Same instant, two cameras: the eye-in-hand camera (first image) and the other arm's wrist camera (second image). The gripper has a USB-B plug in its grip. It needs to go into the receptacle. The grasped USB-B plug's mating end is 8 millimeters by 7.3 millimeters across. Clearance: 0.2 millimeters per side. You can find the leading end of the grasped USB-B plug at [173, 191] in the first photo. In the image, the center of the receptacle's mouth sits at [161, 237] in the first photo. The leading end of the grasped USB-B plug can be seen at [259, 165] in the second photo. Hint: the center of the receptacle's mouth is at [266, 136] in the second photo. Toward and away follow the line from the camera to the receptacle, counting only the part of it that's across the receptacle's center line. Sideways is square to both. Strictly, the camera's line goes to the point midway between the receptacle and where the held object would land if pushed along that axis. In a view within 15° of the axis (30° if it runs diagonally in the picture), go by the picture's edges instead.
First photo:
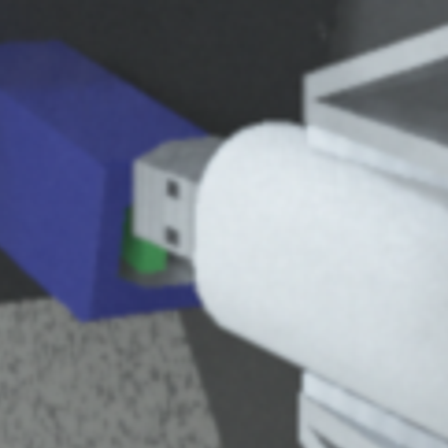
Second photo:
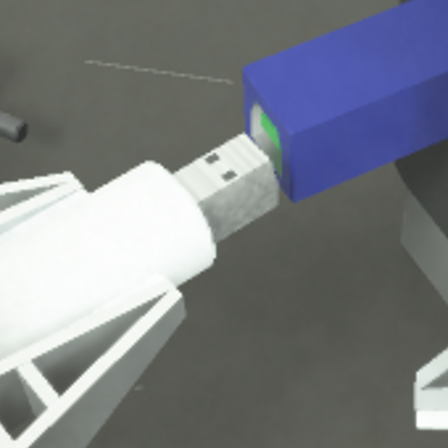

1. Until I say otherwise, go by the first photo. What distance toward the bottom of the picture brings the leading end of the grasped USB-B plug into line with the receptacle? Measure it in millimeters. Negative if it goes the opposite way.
+3.4
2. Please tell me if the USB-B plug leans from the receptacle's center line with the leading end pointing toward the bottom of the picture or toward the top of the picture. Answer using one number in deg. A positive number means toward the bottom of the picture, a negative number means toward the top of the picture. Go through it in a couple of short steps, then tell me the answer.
Leading end at [173, 191]
30 mm back along its center line: [429, 292]
If it were straight, that would be at [416, 364]
The difference has a component of 66.3 px toward the top of the picture
At about 16.22 px/mm, that's 66.3 / 16.22 = 4.1 mm
Its tail end leans asin(4.1 / 30) = 8° that way, so its leading end points toward the bottom of the picture
So: +8
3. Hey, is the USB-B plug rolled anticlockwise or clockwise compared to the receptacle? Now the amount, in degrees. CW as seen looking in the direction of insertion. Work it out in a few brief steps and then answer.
Across its leading end, its midline runs from [172, 242] to [174, 140]
Matched to the receptacle, that would run from [171, 242] to [174, 140]
So it's rolled about 1° anticlockwise
So: anticlockwise, 1 degree
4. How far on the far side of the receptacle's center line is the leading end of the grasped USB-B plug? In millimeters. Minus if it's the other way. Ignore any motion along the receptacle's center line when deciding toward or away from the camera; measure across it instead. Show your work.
The first photo: leading end at [173, 191], receptacle at [161, 237]
The second photo: leading end at [259, 165], receptacle at [266, 136]
Let g be the gap along the axis, d the offset away from the first photo's camera, and s the offset downward in the first photo
s ≈ -3.4 mm
In the first photo it looks -1.4 mm out along the axis: 0.62 g + 0.78 d + 0.02 s = -1.4
In the second photo it looks 2.1 mm out along the axis: 0.95 g + 0.32 d + 0.03 s = 2.1
Solving: g = 4.0 mm, d = -4.8 mm
So: -4.8
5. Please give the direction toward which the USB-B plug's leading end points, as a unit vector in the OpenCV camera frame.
[-0.51, -0.01, 0.86]
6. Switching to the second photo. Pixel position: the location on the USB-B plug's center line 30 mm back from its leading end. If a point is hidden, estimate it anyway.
[58, 285]
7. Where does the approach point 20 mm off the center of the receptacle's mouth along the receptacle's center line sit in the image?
[126, 194]
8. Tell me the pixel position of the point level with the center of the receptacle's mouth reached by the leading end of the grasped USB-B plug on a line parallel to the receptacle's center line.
[287, 154]
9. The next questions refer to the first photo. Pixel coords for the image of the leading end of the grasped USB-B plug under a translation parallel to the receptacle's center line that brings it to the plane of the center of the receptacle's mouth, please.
[148, 173]
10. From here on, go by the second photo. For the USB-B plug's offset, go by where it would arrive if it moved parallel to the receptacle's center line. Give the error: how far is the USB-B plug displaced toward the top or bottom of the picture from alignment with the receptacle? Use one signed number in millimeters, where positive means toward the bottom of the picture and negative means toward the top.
+3.0 mm
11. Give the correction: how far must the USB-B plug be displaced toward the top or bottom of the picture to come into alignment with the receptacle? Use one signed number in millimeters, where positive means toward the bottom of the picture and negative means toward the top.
-3.0 mm
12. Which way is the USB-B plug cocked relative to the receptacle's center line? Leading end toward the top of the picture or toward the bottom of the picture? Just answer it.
up
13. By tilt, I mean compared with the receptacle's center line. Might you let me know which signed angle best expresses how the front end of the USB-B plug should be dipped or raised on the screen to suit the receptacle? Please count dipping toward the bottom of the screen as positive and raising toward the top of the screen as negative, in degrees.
+7°
